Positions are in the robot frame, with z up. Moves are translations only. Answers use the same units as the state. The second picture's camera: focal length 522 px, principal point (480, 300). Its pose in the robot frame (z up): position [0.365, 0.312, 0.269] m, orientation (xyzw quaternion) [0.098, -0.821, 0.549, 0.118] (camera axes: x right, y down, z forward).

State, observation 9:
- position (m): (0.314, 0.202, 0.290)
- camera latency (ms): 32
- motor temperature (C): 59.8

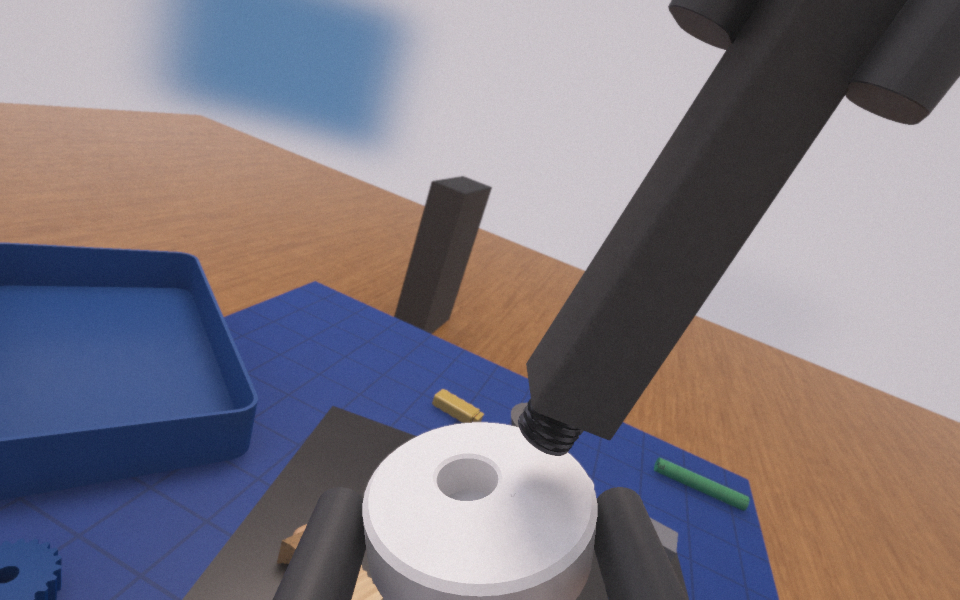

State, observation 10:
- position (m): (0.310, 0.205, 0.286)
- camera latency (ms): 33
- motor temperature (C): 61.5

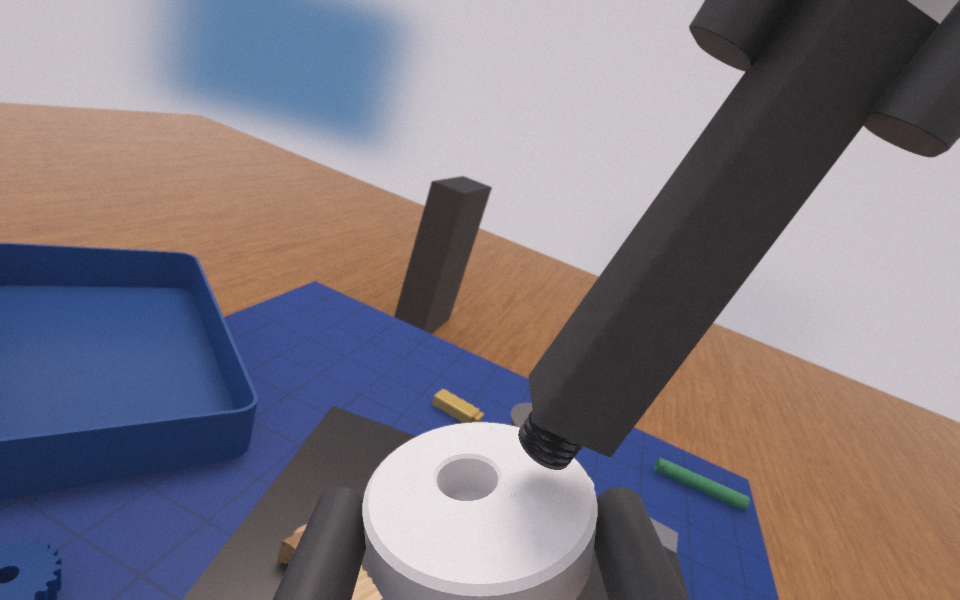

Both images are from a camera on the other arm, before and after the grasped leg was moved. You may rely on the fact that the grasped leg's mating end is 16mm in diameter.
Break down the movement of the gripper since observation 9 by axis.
(-0.004, 0.003, -0.004)
